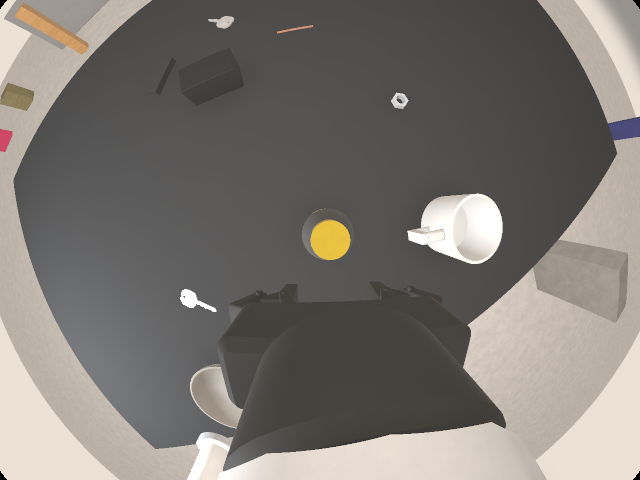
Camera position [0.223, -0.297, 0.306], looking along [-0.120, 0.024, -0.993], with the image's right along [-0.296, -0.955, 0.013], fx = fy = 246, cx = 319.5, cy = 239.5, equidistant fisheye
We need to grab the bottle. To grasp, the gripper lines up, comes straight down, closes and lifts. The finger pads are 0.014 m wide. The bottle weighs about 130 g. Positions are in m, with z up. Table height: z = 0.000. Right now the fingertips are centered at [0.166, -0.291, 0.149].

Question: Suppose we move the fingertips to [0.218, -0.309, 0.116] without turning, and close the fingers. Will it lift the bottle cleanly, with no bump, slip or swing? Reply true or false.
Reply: false
